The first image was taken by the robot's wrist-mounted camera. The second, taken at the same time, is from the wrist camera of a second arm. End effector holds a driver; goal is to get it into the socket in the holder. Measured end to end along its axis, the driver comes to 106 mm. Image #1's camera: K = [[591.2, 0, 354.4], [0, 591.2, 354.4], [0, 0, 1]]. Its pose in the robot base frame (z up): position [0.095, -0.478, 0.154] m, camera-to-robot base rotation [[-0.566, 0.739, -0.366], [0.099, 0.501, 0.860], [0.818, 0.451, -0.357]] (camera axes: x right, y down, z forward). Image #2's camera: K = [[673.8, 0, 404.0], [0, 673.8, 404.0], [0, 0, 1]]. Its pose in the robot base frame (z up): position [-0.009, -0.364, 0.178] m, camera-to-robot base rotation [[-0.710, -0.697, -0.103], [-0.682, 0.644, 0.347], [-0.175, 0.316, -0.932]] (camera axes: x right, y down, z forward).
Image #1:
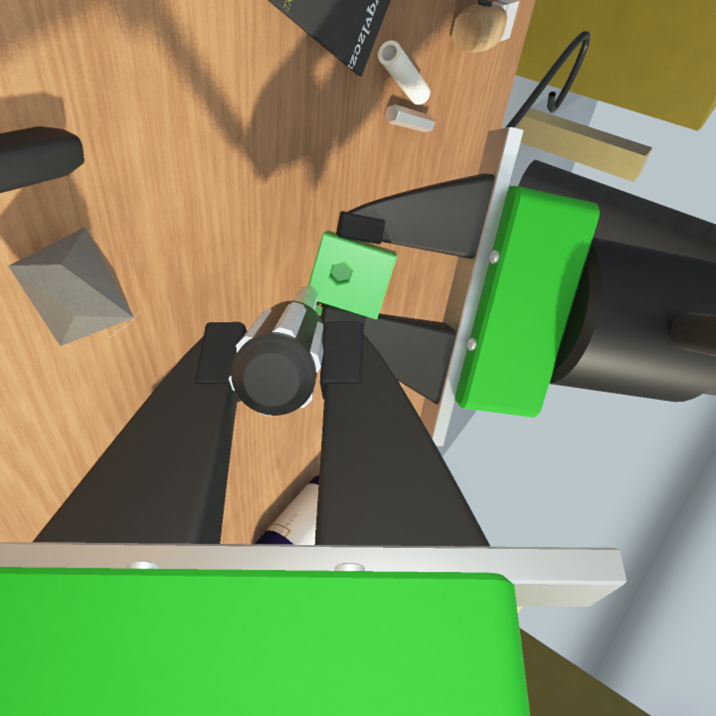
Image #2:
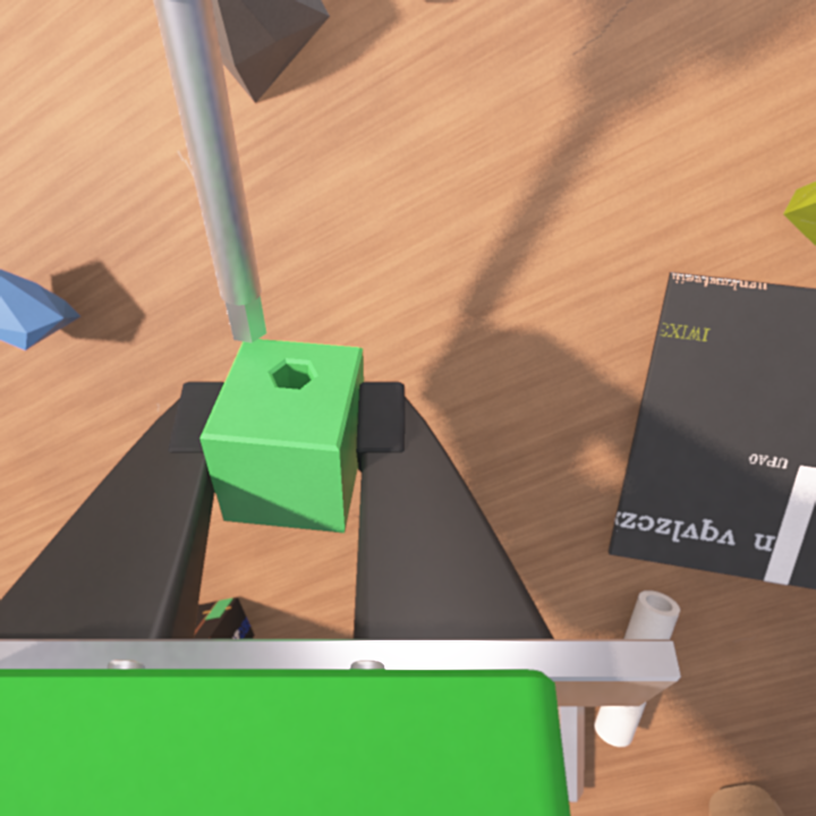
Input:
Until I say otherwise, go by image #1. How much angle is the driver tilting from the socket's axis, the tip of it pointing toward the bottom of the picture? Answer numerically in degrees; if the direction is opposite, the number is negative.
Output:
-1
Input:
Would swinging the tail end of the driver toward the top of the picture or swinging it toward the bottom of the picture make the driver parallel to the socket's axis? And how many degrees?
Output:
1° up
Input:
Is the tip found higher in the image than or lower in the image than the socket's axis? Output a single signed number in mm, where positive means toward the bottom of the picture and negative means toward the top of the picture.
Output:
8
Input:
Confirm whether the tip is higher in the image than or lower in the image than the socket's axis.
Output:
lower
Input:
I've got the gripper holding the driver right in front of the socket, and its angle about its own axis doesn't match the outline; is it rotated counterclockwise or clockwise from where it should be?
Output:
It's rotated 5° clockwise from where it should be.
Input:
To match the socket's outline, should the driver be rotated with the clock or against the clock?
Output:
against
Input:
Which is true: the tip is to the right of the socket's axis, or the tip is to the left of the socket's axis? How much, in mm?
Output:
12 mm left
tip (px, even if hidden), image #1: (308, 294)
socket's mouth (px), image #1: (340, 273)
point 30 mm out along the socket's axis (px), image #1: (333, 283)
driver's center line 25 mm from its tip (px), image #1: (303, 306)
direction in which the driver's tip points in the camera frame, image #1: [-0.01, -0.25, 0.97]
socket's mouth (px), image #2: (292, 373)
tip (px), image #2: (249, 332)
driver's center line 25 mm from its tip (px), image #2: (227, 222)
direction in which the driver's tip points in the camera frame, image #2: [-0.02, 0.68, 0.73]
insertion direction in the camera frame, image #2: [-0.02, 0.72, 0.70]
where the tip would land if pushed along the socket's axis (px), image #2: (250, 340)
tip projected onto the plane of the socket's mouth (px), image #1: (308, 293)
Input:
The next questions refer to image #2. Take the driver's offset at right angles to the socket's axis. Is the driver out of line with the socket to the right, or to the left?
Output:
left
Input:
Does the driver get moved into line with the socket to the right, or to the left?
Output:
right
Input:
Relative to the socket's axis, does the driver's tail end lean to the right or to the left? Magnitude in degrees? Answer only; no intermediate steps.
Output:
1° left
